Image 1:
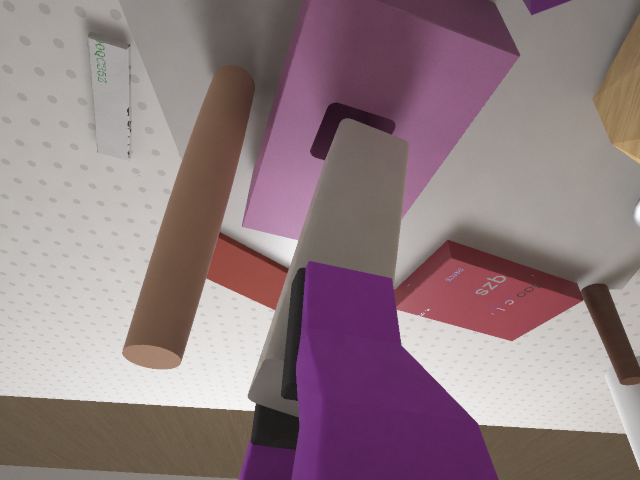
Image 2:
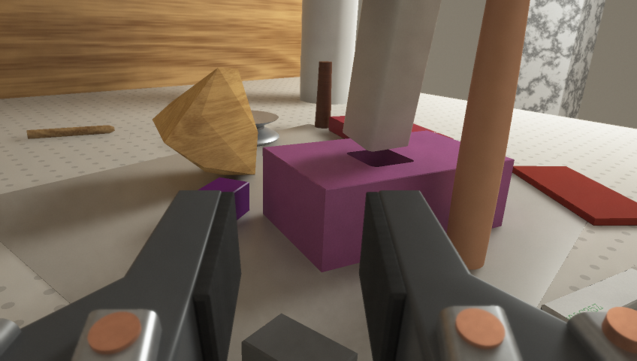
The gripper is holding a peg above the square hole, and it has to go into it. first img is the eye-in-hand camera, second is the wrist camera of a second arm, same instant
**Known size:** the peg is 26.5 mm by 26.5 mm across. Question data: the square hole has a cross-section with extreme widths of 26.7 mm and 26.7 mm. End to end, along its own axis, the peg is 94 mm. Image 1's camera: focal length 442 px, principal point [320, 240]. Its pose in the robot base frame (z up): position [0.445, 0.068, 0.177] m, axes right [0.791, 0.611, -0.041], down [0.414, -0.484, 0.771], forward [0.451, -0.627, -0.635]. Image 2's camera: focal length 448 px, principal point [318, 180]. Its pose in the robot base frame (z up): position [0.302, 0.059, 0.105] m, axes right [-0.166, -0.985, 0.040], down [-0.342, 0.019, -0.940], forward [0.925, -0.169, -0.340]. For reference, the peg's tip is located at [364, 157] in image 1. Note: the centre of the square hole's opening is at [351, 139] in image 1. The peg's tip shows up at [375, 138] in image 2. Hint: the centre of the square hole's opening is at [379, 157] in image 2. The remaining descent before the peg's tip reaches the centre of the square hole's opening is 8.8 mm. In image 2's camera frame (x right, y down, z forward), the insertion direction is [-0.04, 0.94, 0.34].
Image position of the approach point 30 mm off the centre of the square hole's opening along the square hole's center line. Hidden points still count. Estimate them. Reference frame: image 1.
[351, 194]
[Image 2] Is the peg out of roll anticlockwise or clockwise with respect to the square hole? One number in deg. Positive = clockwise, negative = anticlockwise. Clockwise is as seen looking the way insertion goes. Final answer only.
-2
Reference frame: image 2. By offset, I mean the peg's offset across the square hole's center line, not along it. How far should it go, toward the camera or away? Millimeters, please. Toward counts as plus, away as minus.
+3.9 mm
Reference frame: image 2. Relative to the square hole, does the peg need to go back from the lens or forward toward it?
Forward toward the lens, 3.9 mm.
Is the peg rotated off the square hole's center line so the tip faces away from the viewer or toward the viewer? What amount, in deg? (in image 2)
8 deg away
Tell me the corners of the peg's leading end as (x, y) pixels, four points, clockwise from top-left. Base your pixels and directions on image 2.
[340, 130], [380, 126], [410, 145], [369, 152]
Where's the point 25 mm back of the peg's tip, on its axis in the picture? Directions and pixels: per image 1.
[354, 201]
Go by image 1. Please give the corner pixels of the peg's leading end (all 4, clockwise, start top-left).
[342, 115], [412, 143], [383, 194], [320, 171]
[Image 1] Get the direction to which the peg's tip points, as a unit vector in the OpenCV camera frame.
[0.20, -0.71, 0.67]
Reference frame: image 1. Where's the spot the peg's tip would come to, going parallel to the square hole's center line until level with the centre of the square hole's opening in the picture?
[363, 142]
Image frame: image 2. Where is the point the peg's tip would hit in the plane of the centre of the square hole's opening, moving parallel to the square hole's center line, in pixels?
[373, 154]
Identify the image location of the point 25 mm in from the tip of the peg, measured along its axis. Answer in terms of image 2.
[384, 91]
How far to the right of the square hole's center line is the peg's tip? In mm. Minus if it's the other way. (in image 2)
-3.2
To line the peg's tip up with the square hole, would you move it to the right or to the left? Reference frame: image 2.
Right
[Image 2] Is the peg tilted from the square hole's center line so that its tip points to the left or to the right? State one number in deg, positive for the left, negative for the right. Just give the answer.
6
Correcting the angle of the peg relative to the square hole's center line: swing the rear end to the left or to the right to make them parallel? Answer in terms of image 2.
Left
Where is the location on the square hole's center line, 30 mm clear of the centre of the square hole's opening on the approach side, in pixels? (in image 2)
[384, 99]
